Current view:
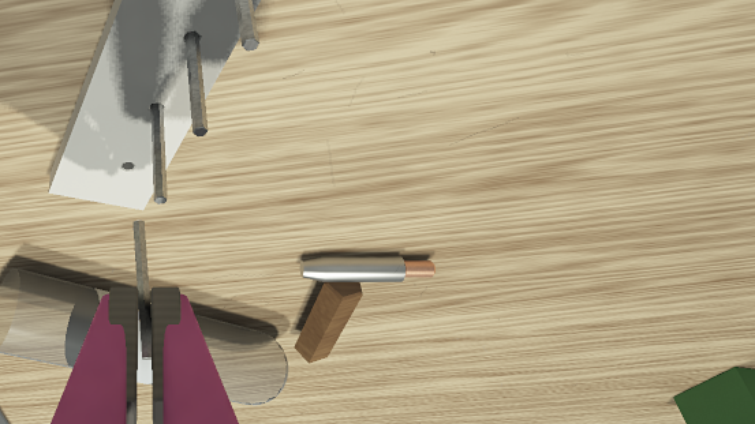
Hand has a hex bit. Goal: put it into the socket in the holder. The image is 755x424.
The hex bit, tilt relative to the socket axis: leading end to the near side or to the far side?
Near side
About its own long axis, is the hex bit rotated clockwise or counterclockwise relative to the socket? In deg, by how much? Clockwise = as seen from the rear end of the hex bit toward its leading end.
Hard to tell from this view: somewhere between 9° counterclockwise and 52° counterclockwise. A closer look or another angle would help.
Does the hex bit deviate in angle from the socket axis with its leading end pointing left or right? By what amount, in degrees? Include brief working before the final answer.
Leading end at [138, 222]
30 mm back along its center line: [147, 351]
If it were straight, that would be at [140, 339]
The difference has a component of 7.8 px right
At about 4.68 px/mm, that's 7.8 / 4.68 = 1.7 mm
Its rear end leans asin(1.7 / 30) = 3° that way, so its leading end points left
Answer: Left, 3°
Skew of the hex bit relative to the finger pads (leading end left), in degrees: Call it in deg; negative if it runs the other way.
+4
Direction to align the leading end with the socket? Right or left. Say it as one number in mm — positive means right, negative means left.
-2.5
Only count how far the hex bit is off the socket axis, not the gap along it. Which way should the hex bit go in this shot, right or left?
It should go left.
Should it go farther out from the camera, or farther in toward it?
Farther out from the camera, 9.3 mm.
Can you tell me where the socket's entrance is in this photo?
[128, 166]
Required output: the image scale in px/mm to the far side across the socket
2.4
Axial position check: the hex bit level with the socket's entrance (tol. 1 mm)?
No
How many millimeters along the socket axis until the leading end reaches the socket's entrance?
24.5 mm
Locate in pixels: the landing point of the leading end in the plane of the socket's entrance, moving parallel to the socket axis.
[137, 143]
